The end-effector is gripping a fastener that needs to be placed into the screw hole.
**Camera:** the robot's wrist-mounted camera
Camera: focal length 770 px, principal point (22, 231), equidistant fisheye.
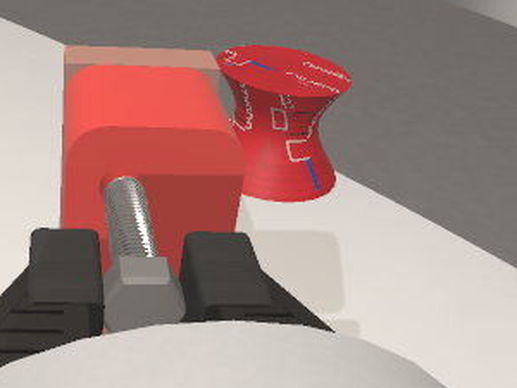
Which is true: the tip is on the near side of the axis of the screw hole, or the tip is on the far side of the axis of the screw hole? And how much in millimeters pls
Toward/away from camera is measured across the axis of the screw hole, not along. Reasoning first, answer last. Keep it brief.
Tip at (124, 193), screw hole at (120, 187)
Gap along the axis ≈ 9.9 mm
Pushed straight in, it lands at (120, 168)
Its miss has a component of 17.9 px to the near side
Scale that way ≈ 4.31 px/mm
Offset = 17.9 / 4.31 = 4.2 mm
Final answer: Near side, 4.2 mm
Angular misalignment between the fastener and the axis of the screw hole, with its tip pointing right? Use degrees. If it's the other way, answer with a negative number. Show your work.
Tip at (124, 193)
30 mm back along its center line: (138, 286)
If it were straight, that would be at (138, 290)
The difference has a component of 0.9 px right
At about 6.34 px/mm, that's 0.9 / 6.34 = 0.1 mm
Its tail end leans asin(0.1 / 30) = 0° that way
Final answer: 0
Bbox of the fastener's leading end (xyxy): [104, 175, 144, 211]
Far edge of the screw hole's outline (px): (122, 205)
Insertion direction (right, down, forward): [0.04, -0.55, 0.84]
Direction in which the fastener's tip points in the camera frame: [0.04, -0.52, 0.85]
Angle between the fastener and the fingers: 0 deg
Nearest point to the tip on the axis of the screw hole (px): (123, 212)
